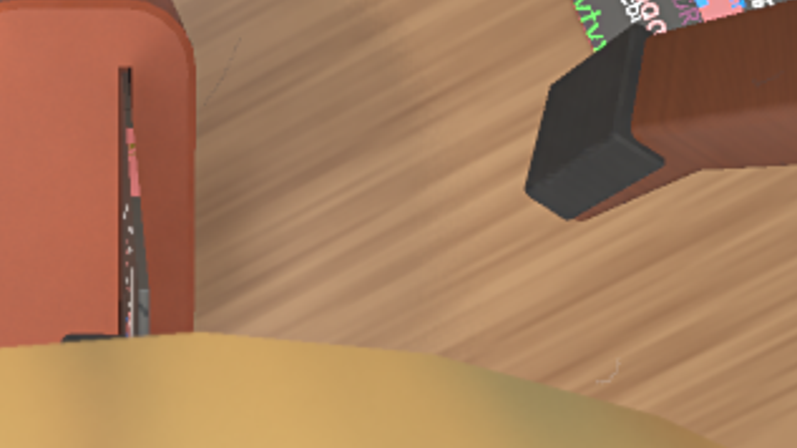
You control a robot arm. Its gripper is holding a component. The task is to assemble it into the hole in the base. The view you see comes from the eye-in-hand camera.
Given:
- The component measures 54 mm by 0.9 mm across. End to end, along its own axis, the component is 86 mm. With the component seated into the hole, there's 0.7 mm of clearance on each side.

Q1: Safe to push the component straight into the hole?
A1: Yes. It's lined up and straight, so push it straight in.
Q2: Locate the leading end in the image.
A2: (124, 230)
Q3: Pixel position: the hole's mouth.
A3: (125, 229)
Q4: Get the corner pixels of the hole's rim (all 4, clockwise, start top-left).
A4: (118, 66), (132, 66), (132, 386), (118, 385)
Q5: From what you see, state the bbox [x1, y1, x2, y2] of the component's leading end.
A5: [122, 80, 127, 375]
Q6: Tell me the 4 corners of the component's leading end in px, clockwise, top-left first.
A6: (122, 80), (127, 80), (127, 375), (122, 375)
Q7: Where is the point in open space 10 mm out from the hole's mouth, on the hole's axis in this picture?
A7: (126, 251)
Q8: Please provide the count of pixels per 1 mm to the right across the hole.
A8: 6.0
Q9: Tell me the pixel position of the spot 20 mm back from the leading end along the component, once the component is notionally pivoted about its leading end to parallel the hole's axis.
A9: (127, 278)
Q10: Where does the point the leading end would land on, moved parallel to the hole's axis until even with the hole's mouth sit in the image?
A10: (124, 229)
